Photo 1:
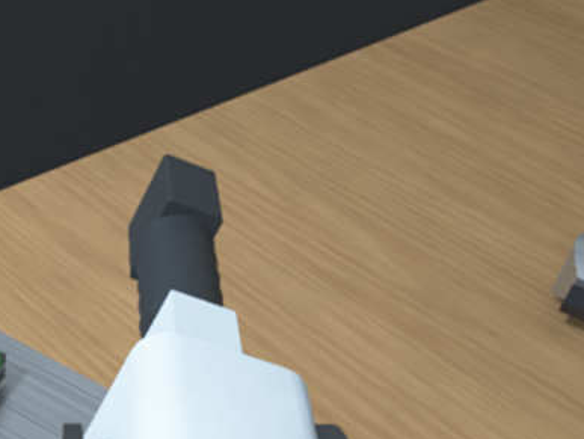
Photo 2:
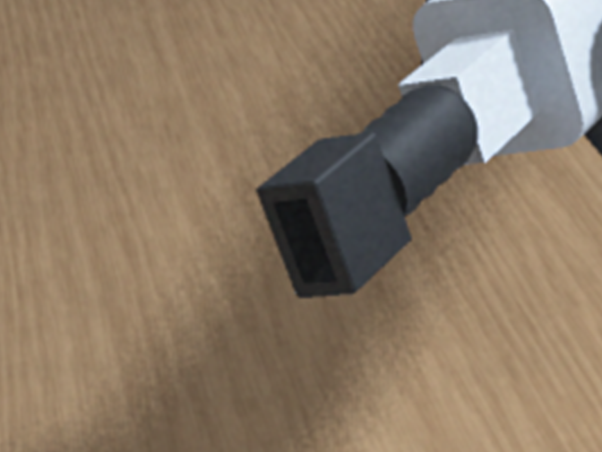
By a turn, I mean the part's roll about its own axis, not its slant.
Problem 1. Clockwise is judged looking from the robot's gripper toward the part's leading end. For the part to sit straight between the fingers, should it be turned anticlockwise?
Yes
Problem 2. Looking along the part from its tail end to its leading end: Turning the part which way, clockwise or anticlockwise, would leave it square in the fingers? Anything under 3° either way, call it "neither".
Anticlockwise
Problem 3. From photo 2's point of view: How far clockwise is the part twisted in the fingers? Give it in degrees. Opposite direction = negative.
-20
